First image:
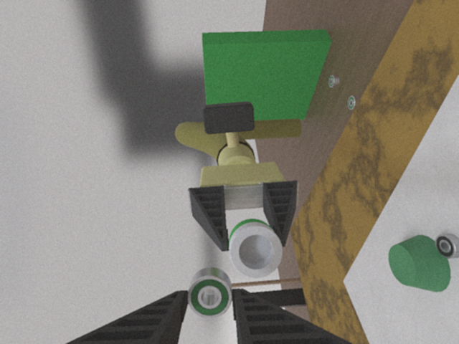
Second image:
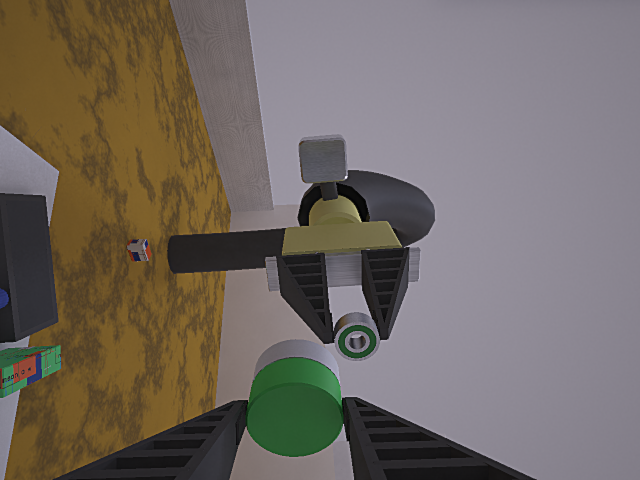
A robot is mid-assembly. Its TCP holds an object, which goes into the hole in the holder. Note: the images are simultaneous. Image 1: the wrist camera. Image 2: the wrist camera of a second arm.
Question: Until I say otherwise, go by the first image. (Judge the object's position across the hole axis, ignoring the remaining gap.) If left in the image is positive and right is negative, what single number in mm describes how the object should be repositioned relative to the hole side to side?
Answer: -28.1 mm
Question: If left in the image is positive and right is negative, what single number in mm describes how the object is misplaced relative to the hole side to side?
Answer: +28.1 mm
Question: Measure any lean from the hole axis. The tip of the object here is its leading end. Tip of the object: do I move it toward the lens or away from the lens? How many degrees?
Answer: Away from the lens, 3°
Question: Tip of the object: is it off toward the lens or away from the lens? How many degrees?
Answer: Toward the lens, 3°
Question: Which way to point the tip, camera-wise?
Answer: Away from the camera.
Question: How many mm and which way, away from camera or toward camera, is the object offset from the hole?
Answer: 5.6 mm away from the camera.
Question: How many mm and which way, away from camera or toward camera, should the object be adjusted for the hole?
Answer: 5.6 mm toward the camera.
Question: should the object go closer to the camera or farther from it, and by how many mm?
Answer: closer to the camera, 5.6 mm
